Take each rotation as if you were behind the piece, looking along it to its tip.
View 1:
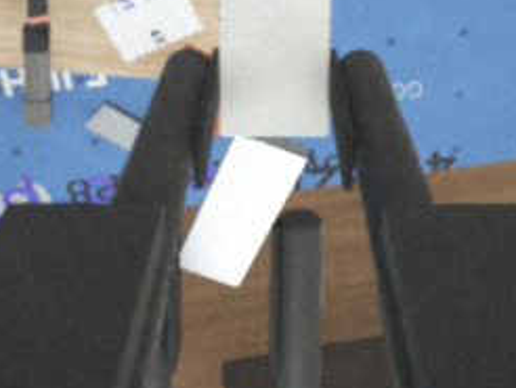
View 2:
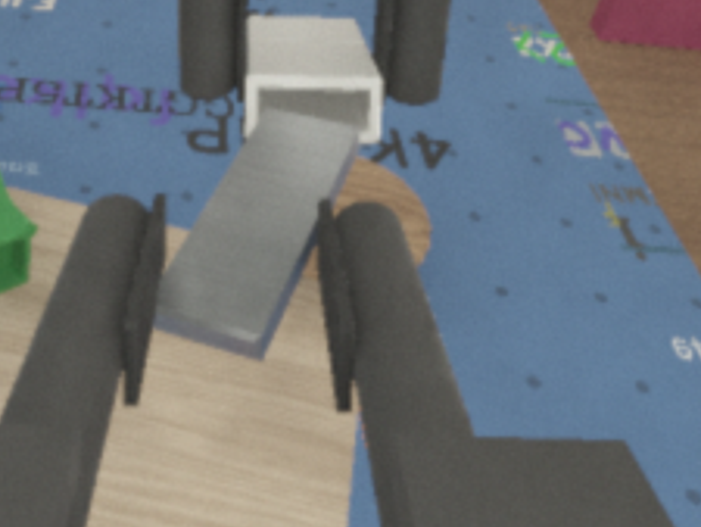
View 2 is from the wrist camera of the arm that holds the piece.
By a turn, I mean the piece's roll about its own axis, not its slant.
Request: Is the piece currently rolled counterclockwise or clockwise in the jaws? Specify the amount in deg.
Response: counterclockwise, 4 deg
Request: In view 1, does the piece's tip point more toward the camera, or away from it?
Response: toward
